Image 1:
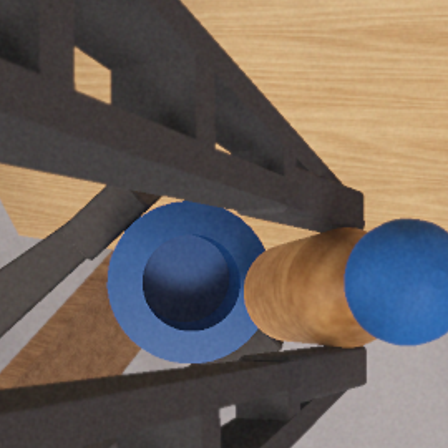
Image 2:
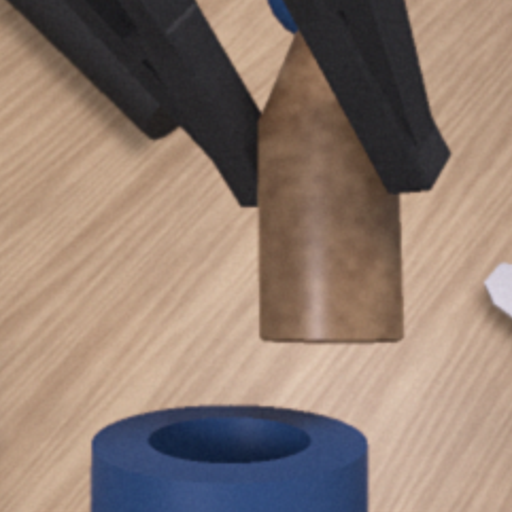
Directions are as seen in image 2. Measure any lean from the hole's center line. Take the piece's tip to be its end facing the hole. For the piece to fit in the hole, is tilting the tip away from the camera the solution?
Yes
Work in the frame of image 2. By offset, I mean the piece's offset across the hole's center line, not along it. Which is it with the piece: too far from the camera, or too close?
Too far from the camera, 12.1 mm.
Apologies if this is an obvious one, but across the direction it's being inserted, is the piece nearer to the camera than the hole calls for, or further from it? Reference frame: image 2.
further
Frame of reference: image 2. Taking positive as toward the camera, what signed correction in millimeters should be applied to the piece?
+12.1 mm
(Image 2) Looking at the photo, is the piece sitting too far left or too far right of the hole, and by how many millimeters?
Too far right, 11.9 mm
